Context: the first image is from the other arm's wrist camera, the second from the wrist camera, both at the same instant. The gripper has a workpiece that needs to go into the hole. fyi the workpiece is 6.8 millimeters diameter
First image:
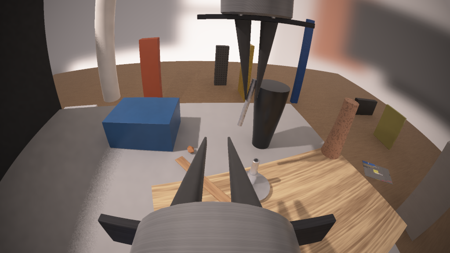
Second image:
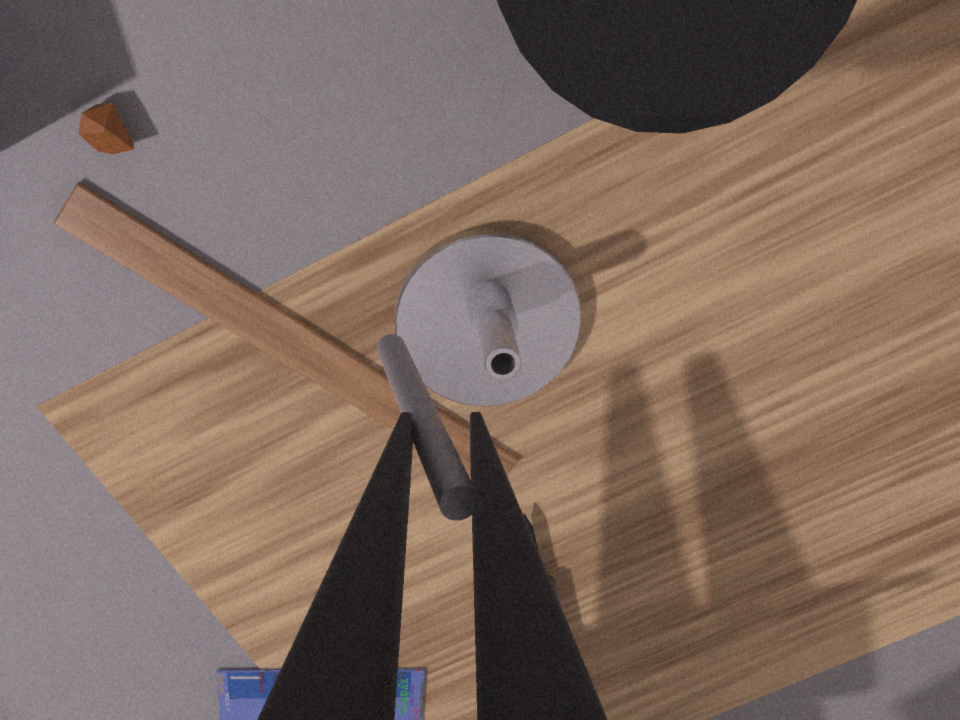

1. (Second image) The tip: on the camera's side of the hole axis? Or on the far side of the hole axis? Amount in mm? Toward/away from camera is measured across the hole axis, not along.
Camera's side, 28.3 mm
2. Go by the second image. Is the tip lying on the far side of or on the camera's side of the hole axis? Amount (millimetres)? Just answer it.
Camera's side, 28.3 mm
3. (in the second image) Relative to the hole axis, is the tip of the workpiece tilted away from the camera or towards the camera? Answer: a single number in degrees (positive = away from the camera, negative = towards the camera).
+2
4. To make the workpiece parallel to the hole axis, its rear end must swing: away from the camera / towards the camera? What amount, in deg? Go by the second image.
Away, 2 degrees
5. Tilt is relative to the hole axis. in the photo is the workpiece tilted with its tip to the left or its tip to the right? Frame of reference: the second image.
left
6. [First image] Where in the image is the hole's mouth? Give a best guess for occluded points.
(256, 160)
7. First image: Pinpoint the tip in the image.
(239, 125)
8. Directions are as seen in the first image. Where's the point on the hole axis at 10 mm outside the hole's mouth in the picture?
(257, 155)
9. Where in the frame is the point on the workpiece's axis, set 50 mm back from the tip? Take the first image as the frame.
(250, 93)
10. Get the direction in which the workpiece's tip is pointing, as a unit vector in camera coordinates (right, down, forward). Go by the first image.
[-0.25, 0.83, 0.51]
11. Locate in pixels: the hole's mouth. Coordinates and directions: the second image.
(503, 363)
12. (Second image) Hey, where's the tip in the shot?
(390, 347)
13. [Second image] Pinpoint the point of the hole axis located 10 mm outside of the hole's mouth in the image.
(506, 379)
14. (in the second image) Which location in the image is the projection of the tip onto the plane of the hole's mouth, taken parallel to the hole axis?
(391, 284)
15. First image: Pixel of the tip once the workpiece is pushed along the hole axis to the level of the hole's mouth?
(236, 146)
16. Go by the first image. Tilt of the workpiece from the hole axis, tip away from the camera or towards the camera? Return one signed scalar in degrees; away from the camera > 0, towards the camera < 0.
-4
